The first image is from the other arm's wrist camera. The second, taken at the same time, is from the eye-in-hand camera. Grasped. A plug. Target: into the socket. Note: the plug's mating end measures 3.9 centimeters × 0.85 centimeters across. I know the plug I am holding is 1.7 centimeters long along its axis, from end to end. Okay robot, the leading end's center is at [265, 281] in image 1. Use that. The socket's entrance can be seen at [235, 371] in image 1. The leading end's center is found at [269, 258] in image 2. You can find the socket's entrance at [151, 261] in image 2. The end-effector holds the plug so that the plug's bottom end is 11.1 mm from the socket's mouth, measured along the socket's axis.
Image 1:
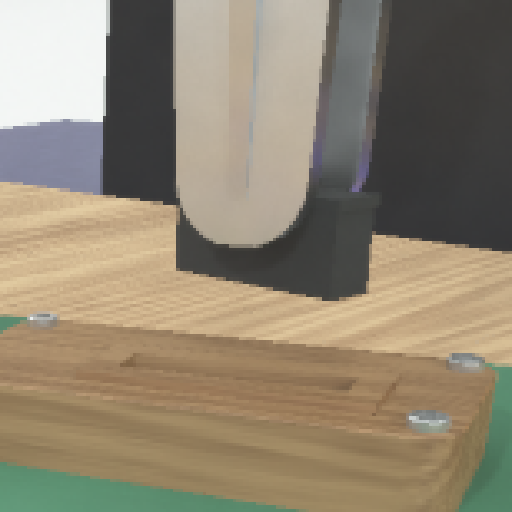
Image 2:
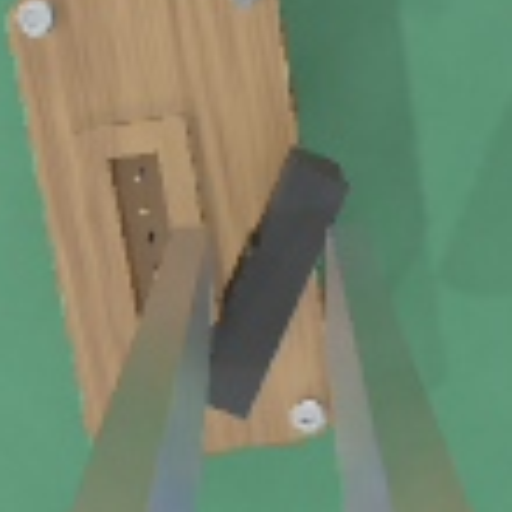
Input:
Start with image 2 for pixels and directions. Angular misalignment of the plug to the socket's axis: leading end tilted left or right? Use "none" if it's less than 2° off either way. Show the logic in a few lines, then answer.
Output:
Leading end at [269, 258]
10 mm back along its center line: [269, 278]
If it were straight, that would be at [269, 280]
The difference has a component of 0.1 px left
At about 6.34 px/mm, that's 0.1 / 6.34 = 0.0 mm
Its back end leans asin(0.0 / 10) = 0° that way
Final answer: none

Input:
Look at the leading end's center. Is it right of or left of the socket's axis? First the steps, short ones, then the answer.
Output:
Leading end at [269, 258], socket at [151, 261]
Gap along the axis ≈ 11.1 mm
Pushed straight in, it lands at [269, 236]
Its miss has a component of 112.7 px right
Scale that way ≈ 5.68 px/mm
Offset = 112.7 / 5.68 = 19.8 mm
Final answer: Right

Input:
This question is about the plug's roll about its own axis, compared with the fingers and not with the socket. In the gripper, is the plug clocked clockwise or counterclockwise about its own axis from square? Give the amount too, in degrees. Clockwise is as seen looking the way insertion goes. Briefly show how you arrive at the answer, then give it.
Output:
Across its leading end, its midline runs from [245, 249] to [293, 268]
Square in the fingers, that would run from [244, 258] to [295, 258]
So it's rolled about 23° clockwise
Final answer: Clockwise, 23°

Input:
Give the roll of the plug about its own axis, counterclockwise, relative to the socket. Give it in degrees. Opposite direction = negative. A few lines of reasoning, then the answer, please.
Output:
Across its leading end, its midline runs from [245, 249] to [293, 268]
Matched to the socket, that would run from [244, 262] to [294, 255]
So it's rolled about 31° clockwise
Final answer: -31

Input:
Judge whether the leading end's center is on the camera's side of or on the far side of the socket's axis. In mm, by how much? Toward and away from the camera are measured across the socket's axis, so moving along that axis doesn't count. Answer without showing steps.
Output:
Camera's side, 7.9 mm

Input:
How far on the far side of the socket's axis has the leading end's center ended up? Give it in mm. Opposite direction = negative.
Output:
-7.9
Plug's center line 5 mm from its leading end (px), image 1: [267, 254]
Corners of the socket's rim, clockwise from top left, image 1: [117, 365], [134, 353], [359, 378], [347, 392]
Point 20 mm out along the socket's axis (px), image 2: [138, 306]
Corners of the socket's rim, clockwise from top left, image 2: [107, 159], [157, 151], [193, 360], [145, 367]
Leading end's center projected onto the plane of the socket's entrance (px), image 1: [260, 341]

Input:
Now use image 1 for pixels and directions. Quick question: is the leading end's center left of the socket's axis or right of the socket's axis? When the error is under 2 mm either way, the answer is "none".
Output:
Right

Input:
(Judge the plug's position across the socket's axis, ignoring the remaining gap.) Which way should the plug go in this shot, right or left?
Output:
It should go left.

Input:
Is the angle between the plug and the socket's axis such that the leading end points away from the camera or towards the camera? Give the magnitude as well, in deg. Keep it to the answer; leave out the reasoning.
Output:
Towards, 1°
